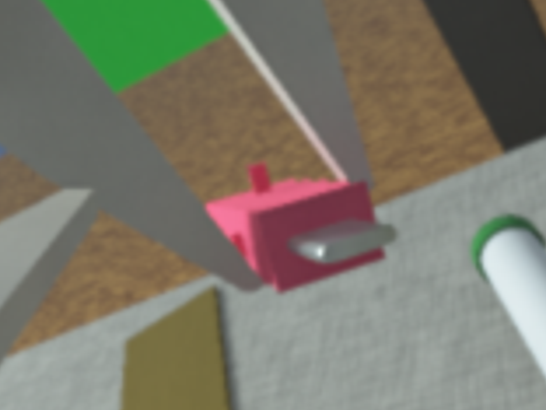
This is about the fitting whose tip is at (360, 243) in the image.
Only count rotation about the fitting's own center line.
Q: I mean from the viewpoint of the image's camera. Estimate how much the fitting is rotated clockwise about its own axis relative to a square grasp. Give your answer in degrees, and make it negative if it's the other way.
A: 23
